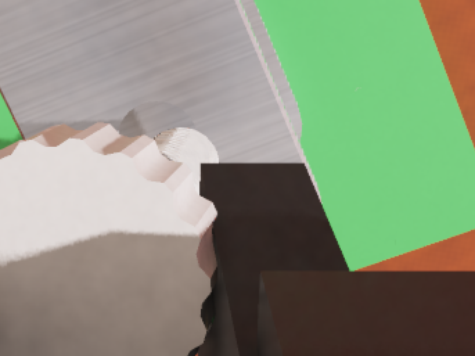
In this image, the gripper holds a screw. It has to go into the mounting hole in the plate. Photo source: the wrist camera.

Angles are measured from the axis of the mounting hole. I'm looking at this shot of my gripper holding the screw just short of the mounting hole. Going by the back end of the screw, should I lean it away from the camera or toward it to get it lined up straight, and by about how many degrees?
Away from the camera, 12.6°

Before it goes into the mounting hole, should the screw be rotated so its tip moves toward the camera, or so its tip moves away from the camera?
It should be rotated so its tip moves toward the camera.

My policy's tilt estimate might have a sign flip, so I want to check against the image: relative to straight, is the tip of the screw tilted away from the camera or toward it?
The tip is tilted away from the camera.

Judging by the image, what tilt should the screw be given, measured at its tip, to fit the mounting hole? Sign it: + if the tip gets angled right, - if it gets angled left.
-9.8°

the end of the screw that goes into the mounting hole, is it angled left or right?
right

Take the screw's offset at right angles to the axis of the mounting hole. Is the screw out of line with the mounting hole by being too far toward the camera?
Yes

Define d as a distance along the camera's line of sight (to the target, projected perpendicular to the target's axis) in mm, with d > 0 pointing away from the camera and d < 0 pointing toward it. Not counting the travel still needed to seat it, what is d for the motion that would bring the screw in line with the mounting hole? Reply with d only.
0.7

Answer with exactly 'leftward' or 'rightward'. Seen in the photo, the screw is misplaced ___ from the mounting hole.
rightward
